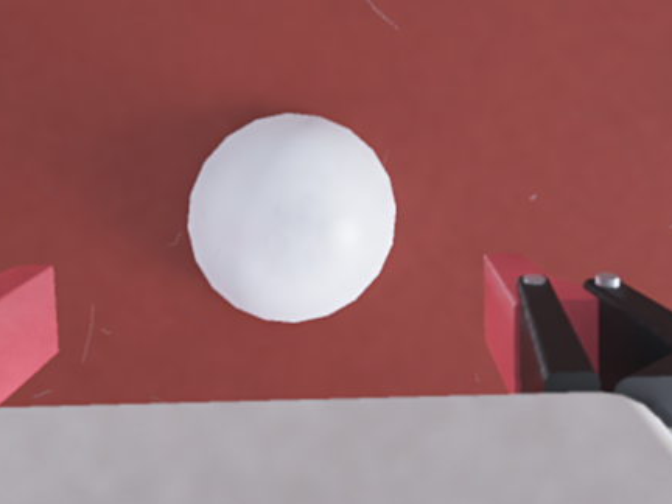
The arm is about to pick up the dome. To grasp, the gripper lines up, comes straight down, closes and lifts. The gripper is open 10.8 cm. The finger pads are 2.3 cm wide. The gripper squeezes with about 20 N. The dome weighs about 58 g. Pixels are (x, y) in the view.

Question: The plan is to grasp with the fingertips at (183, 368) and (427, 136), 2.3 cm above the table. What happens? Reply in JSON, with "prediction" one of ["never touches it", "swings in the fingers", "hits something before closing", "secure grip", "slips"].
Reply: {"prediction": "slips"}
